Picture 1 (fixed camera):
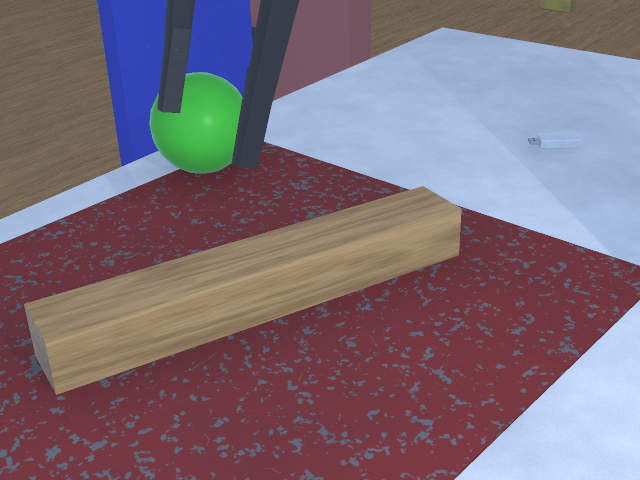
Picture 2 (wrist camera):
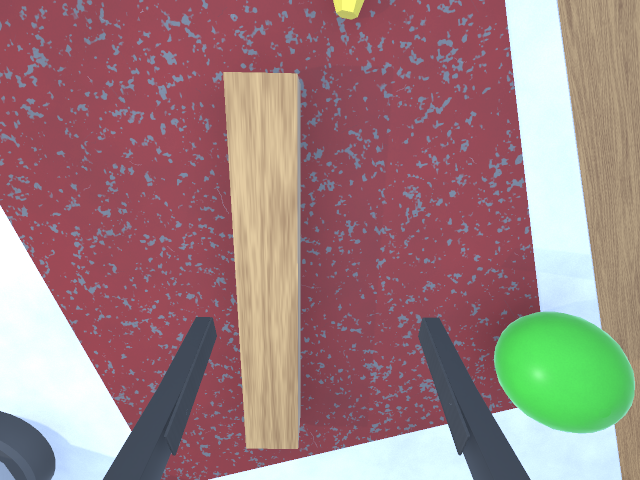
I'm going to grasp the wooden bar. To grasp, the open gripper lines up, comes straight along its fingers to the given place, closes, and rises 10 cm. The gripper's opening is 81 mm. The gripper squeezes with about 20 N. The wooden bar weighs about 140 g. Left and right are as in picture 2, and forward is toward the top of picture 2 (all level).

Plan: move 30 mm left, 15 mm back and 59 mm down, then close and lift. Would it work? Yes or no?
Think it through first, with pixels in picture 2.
Open fingertips: (197, 295) and (336, 296)
Their height above the table: 27 mm
Way in: clear.
The fingers overlap it by 4 mm from their tips.
Width at the pads: 34 mm
Once gripped, the pads press on it head-on.
Weight: about 140 g
Center of mass: (270, 282)
The pads can hold that.
Answer: Yes
